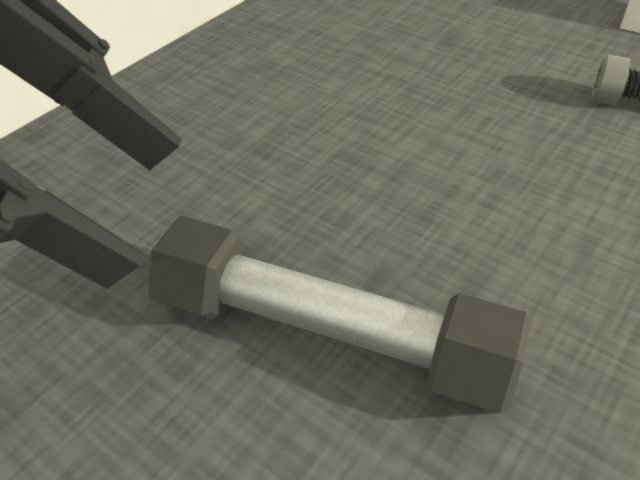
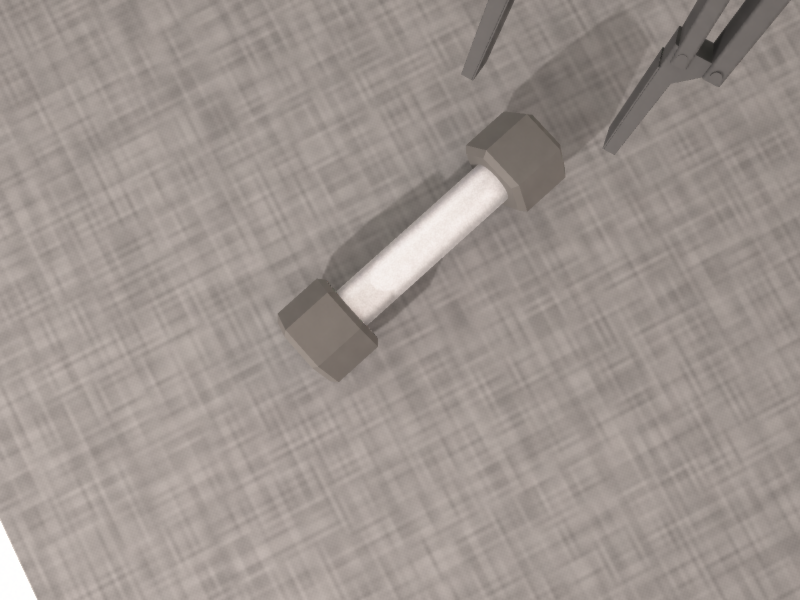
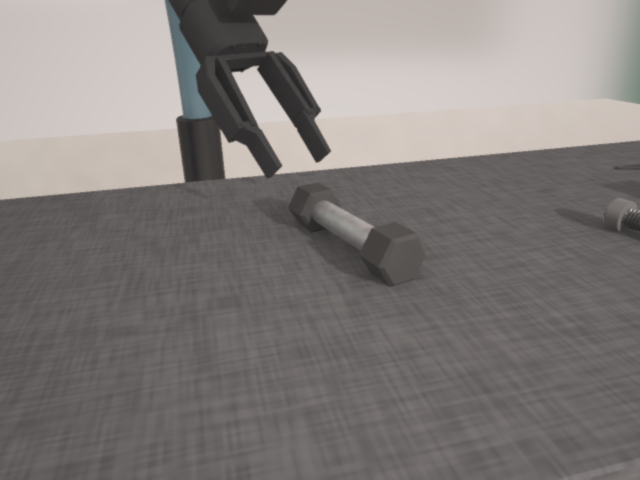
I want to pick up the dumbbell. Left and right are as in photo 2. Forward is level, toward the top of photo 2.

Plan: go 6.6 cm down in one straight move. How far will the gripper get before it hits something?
About 5.7 cm
